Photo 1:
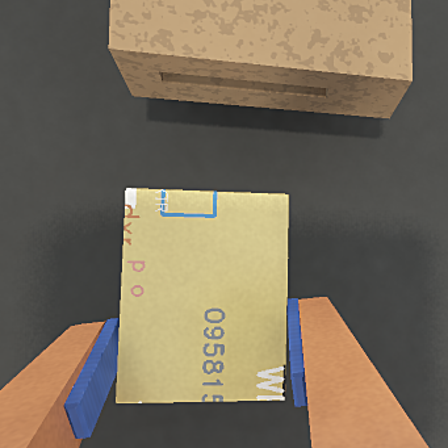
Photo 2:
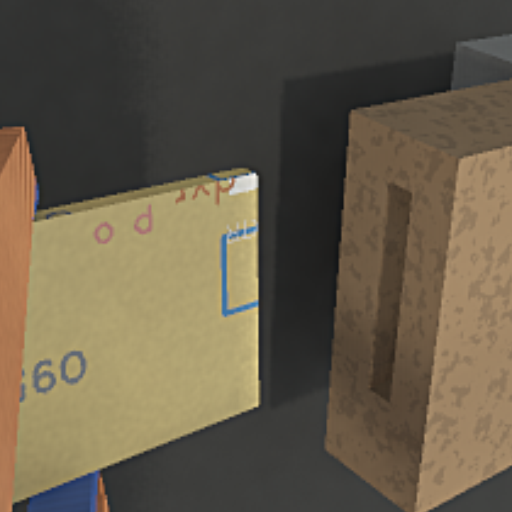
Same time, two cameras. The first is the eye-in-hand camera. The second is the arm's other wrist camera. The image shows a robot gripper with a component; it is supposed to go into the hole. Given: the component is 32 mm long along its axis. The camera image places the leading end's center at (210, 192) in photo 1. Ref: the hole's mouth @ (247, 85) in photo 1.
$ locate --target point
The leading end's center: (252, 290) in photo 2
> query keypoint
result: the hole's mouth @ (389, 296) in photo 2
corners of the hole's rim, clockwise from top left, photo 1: (158, 71), (328, 88), (326, 97), (162, 82)
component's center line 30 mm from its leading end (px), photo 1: (204, 387)
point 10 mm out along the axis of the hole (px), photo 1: (246, 146)
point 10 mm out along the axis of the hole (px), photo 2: (316, 321)
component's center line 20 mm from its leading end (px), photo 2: (57, 350)
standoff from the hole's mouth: 17.5 mm
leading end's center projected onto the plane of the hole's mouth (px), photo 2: (387, 248)
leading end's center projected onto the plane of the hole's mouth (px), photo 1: (212, 84)
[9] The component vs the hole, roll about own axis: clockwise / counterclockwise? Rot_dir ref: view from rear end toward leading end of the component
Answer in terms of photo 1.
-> counterclockwise
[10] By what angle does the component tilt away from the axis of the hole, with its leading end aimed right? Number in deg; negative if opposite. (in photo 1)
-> +1
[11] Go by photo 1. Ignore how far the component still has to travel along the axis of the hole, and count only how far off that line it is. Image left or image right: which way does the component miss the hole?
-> Image left
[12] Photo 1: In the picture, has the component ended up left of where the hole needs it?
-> Yes
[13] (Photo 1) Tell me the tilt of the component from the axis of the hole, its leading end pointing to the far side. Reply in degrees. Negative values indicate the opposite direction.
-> +1
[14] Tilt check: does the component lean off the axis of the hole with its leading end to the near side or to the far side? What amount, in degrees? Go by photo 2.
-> far side, 1°
